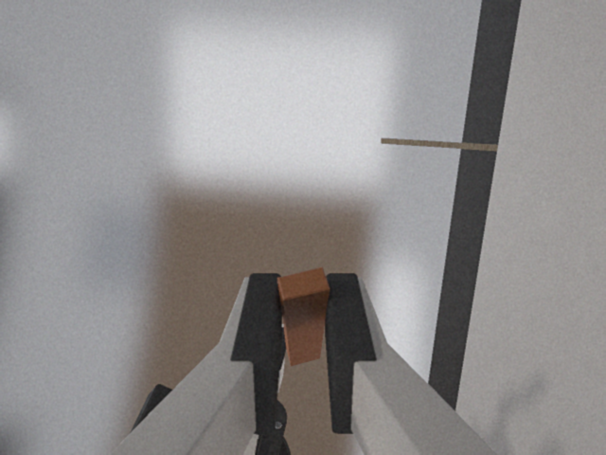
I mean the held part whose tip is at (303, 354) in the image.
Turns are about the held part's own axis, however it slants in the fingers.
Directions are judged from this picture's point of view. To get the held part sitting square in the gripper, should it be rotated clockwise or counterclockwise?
Clockwise
